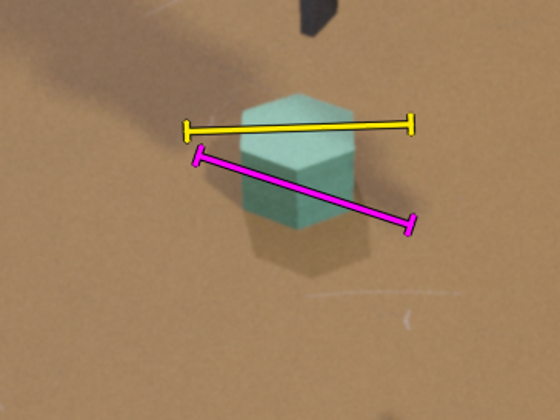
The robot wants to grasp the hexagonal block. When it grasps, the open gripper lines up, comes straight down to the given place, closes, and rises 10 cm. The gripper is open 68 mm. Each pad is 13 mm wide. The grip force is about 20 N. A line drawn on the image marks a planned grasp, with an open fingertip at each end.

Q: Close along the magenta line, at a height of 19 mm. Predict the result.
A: A finger catches its edge, and pushes it aside.
